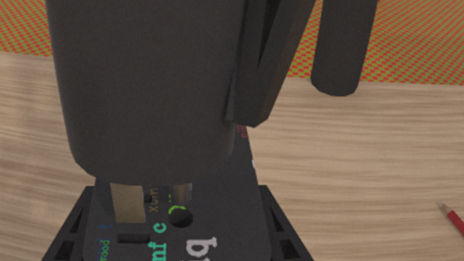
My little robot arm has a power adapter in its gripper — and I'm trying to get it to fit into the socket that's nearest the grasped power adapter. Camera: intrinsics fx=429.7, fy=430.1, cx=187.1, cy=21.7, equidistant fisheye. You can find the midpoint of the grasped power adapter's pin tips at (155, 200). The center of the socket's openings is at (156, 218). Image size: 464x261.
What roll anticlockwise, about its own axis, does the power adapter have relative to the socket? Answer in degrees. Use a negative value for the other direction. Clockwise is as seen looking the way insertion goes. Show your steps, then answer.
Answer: Across its tip, its midline runs from (119, 199) to (190, 200)
Matched to the socket, that would run from (119, 199) to (190, 200)
So it's rolled about 0°
=> 0
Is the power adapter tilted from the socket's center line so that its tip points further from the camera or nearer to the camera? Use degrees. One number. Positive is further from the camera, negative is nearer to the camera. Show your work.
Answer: Tip at (155, 200)
30 mm back along its center line: (149, 96)
If it were straight, that would be at (149, 96)
The difference has a component of 0.1 px further from the camera
At about 3.1 px/mm, that's 0.1 / 3.1 = 0.0 mm
Its back end leans asin(0.0 / 30) = 0° that way
=> 0
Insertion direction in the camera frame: [-0.01, 0.90, 0.44]
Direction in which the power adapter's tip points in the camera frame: [-0.01, 0.90, 0.44]
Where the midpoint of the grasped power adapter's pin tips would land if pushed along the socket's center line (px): (156, 218)
